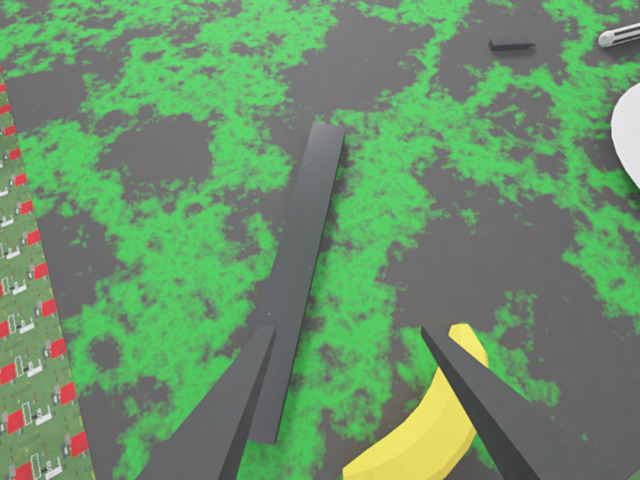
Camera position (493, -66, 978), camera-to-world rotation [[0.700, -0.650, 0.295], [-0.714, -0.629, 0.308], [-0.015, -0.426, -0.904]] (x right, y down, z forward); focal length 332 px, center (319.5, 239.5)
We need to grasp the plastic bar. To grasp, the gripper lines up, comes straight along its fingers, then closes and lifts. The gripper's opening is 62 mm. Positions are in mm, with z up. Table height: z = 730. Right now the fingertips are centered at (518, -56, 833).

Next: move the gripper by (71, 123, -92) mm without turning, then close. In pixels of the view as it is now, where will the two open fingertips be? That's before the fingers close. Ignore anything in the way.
(254, 187) and (327, 186)

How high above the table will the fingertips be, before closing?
10 mm

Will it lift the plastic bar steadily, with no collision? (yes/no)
no
